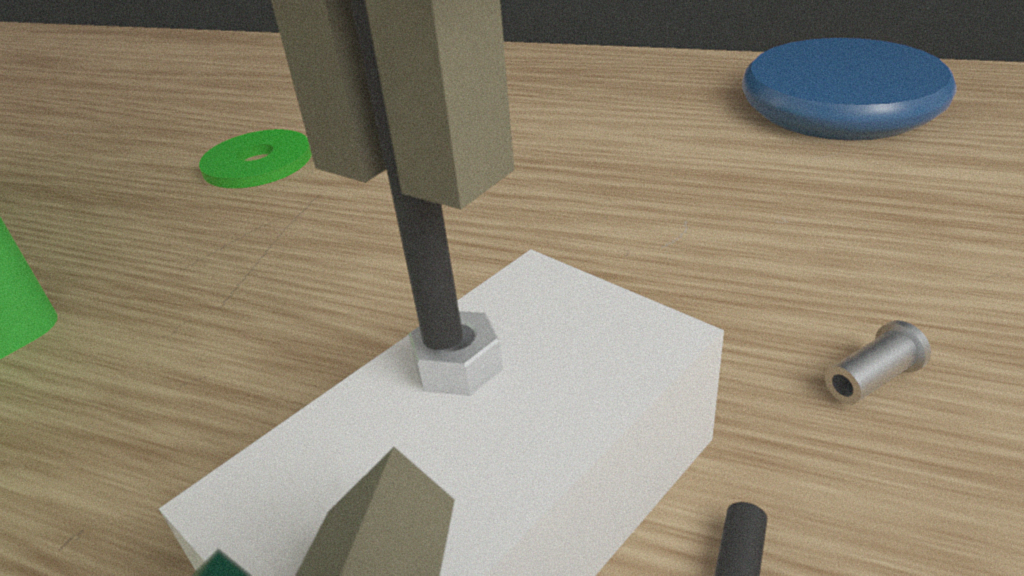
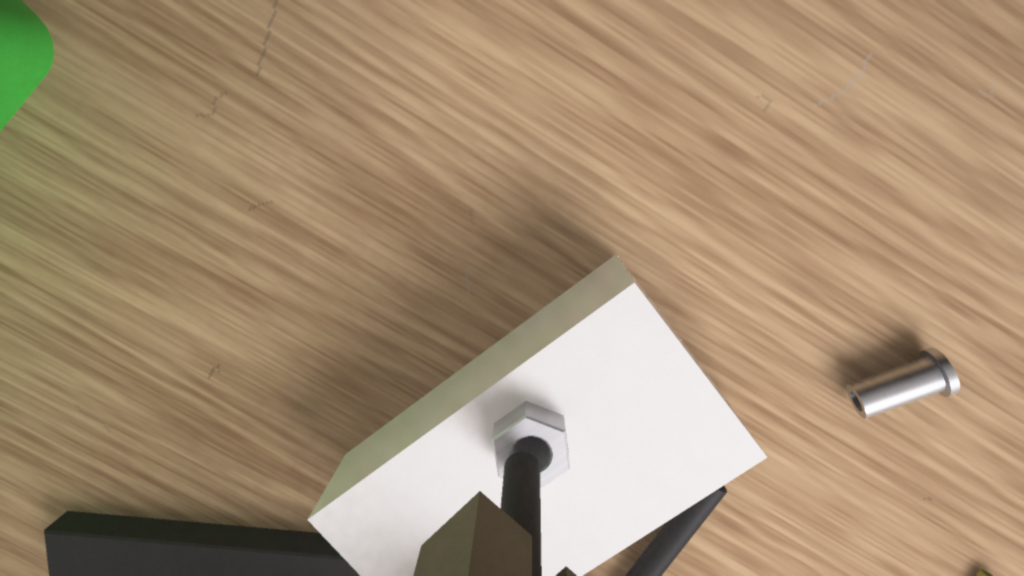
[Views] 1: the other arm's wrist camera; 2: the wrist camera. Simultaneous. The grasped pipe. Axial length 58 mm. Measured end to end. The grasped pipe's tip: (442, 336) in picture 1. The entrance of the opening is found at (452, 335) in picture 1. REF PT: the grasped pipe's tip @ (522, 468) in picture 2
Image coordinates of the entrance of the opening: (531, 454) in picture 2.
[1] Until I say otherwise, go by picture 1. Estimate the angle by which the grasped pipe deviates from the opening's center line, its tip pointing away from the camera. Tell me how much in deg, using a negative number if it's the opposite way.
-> 0.0

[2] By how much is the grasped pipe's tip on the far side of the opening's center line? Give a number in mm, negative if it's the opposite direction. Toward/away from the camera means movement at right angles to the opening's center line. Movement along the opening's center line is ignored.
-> -1.9

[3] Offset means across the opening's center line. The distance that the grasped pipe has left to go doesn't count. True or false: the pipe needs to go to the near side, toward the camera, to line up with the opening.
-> False

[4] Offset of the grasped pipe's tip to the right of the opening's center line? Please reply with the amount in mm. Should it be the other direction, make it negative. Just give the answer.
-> -1.8

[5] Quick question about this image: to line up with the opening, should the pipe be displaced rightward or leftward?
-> It should be displaced rightward.
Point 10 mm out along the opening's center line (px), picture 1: (444, 290)
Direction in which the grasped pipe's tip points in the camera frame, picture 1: [0.09, 0.80, 0.59]
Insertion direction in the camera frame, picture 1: [0.09, 0.80, 0.59]
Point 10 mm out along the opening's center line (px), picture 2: (530, 481)
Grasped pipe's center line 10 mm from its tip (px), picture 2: (521, 495)
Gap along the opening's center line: 1.8 mm
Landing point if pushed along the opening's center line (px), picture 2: (522, 463)
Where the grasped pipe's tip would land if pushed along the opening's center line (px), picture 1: (444, 344)

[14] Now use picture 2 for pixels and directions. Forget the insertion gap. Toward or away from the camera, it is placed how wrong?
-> Too far away from the camera

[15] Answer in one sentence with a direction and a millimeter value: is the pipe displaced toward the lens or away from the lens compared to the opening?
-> It is displaced 2.0 mm away from the lens.
